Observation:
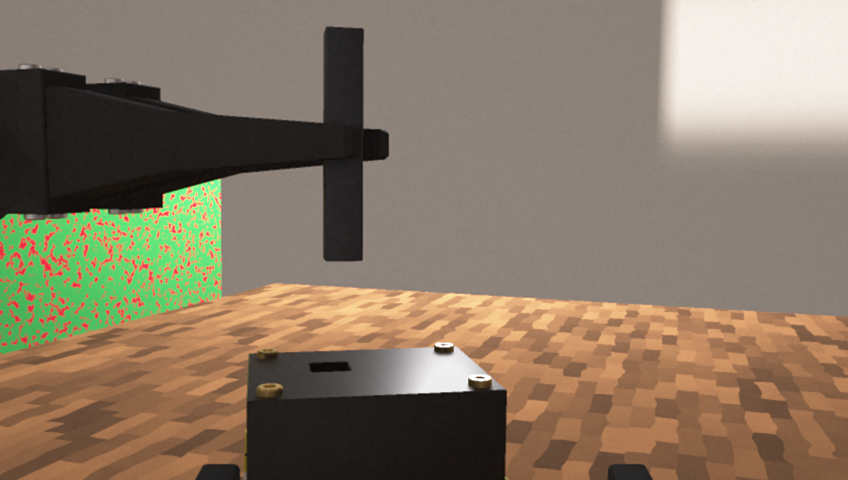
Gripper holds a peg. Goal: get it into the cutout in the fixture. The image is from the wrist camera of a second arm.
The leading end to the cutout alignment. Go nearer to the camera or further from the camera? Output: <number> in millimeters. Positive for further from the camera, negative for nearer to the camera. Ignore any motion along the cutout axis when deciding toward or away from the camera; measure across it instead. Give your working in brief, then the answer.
Leading end at (342, 260), cutout at (329, 366)
Gap along the axis ≈ 29.7 mm
Pushed straight in, it lands at (342, 367)
Its miss has a component of 0.7 px nearer to the camera
Scale that way ≈ 0.87 px/mm
Offset = 0.7 / 0.87 = 0.8 mm
=> 0.8

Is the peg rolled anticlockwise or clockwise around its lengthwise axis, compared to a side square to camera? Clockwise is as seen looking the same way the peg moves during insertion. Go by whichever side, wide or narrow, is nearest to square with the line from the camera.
anticlockwise

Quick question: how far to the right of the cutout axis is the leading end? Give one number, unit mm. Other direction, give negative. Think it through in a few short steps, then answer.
Leading end at (342, 260), cutout at (329, 366)
Gap along the axis ≈ 29.7 mm
Pushed straight in, it lands at (342, 367)
Its miss has a component of 12.3 px to the right
Scale that way ≈ 3.65 px/mm
Offset = 12.3 / 3.65 = 3.4 mm
=> 3.4

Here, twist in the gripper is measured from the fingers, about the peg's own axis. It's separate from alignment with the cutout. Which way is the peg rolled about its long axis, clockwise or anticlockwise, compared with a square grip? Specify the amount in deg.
30 deg anticlockwise
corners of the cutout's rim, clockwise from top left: (309, 363), (346, 361), (351, 370), (311, 372)
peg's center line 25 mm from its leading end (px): (342, 167)
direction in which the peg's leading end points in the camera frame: [-0.01, 1.00, 0.05]
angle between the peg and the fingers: 90 deg
